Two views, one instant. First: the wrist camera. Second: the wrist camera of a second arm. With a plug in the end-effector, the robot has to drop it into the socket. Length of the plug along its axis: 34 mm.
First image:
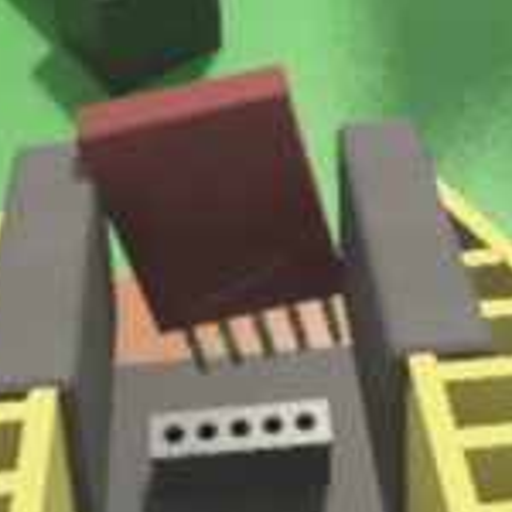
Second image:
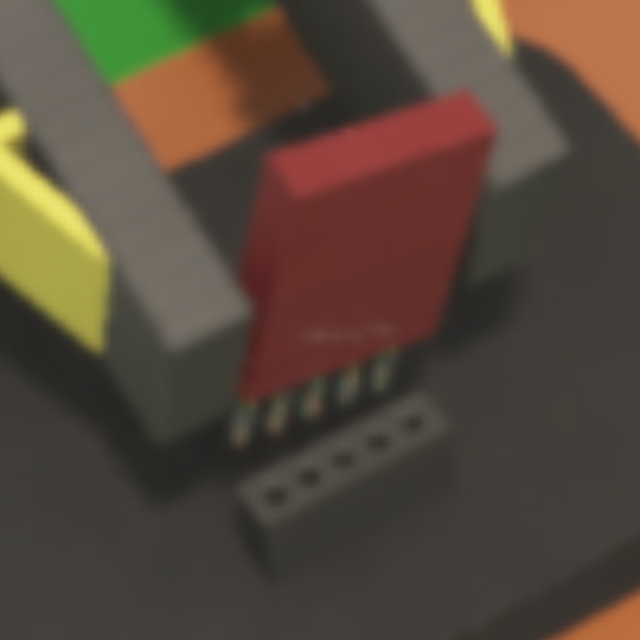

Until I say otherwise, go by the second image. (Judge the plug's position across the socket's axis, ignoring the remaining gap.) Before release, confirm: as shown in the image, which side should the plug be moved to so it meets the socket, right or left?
Right
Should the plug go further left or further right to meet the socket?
right
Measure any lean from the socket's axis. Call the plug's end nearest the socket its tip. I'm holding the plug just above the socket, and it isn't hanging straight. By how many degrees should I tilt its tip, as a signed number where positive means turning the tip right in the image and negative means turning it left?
14°
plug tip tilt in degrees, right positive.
-14
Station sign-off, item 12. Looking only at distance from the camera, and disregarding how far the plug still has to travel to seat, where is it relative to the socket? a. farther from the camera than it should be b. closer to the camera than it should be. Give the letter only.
b
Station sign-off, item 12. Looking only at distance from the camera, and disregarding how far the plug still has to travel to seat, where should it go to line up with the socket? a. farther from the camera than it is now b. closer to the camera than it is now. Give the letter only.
a
